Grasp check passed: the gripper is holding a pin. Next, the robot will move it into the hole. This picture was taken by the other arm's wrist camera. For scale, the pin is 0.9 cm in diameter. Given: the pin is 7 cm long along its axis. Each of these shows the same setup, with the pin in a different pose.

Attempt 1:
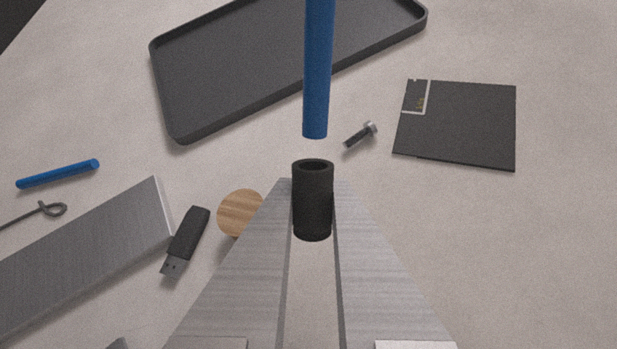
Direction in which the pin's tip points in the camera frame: [-0.03, 0.87, 0.49]

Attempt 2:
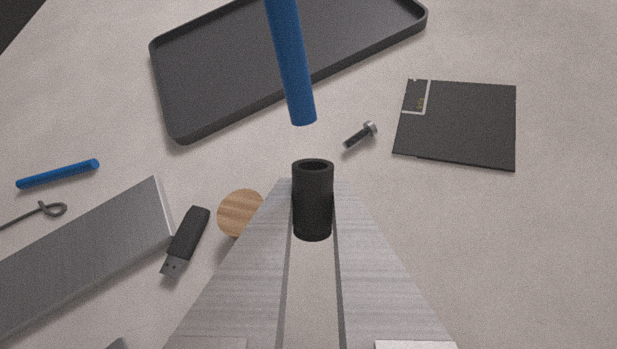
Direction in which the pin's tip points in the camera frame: [0.18, 0.82, 0.55]
